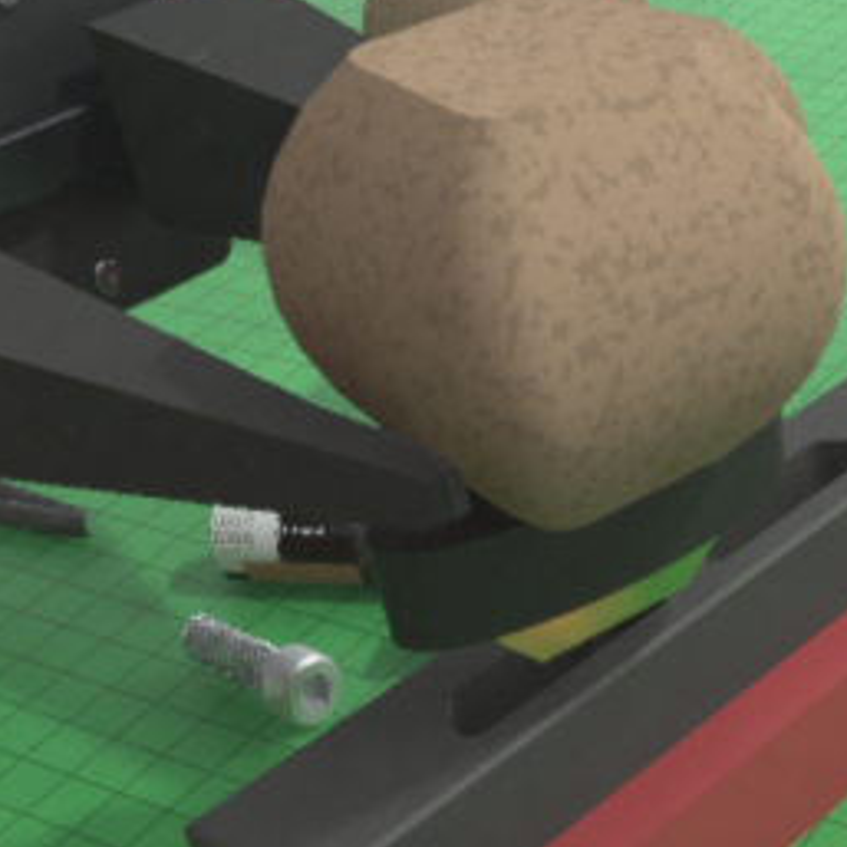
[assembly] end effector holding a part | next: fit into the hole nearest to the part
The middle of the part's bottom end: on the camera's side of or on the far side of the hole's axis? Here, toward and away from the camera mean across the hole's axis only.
Camera's side
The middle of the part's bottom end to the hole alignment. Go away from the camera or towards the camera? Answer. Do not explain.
Away
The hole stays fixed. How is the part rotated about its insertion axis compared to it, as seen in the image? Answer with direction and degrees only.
clockwise 10.4 degrees
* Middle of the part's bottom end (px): (608, 617)
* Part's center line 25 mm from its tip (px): (579, 426)
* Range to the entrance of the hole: 23.8 cm
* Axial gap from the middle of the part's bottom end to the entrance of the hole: 0.0098 m
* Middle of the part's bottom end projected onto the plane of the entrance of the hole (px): (617, 683)
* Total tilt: 0.6 degrees
